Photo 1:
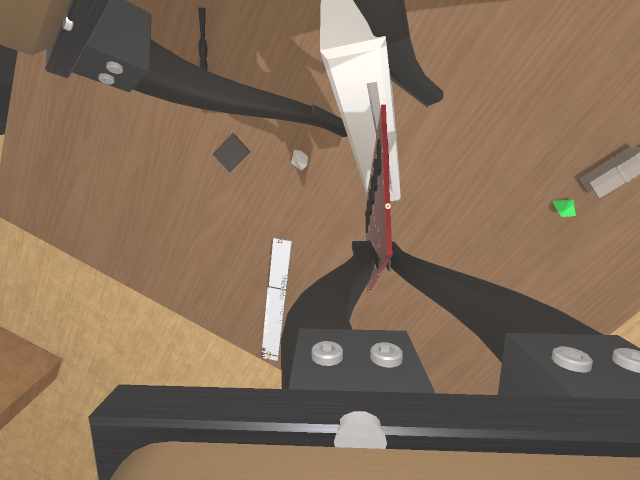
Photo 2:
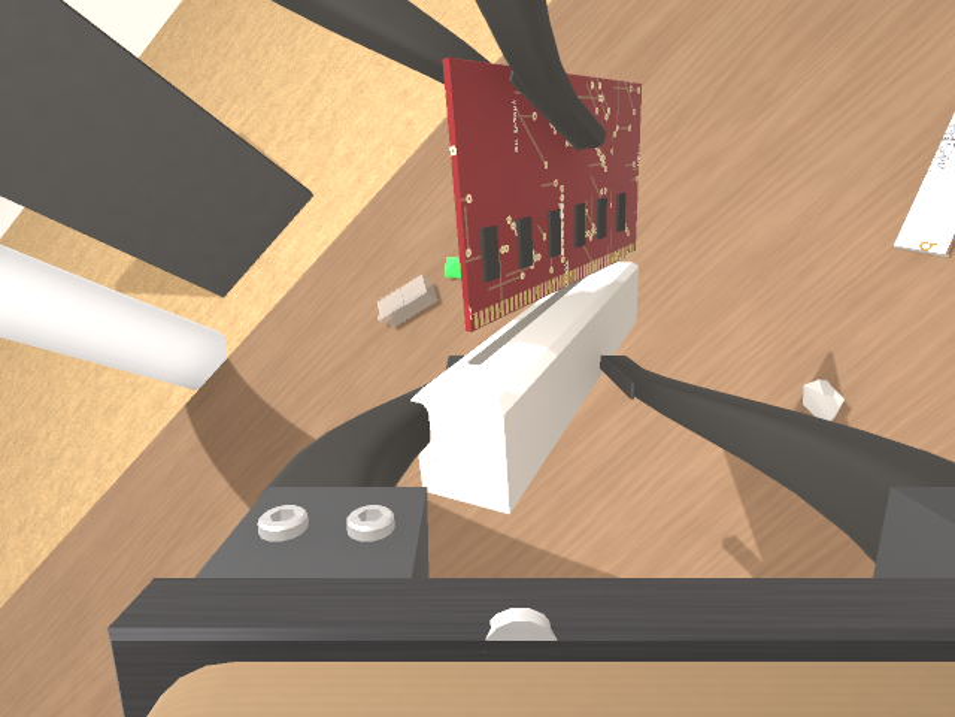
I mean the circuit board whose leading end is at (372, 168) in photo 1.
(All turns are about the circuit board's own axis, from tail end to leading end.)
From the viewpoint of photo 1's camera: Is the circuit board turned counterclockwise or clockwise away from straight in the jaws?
counterclockwise
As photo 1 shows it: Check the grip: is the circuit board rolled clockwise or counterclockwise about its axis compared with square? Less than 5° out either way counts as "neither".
neither
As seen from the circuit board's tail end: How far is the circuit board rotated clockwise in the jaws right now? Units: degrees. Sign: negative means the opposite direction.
-3
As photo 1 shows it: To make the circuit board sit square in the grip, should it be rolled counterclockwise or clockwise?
clockwise
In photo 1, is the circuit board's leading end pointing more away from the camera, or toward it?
away
